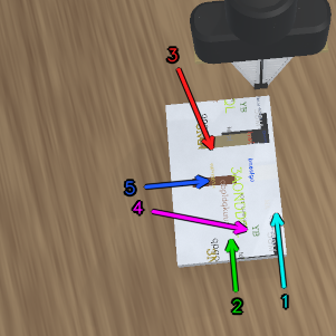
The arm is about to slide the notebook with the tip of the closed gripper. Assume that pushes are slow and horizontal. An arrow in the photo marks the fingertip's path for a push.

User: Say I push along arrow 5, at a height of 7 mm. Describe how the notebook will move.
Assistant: It slides along with almost no turn.
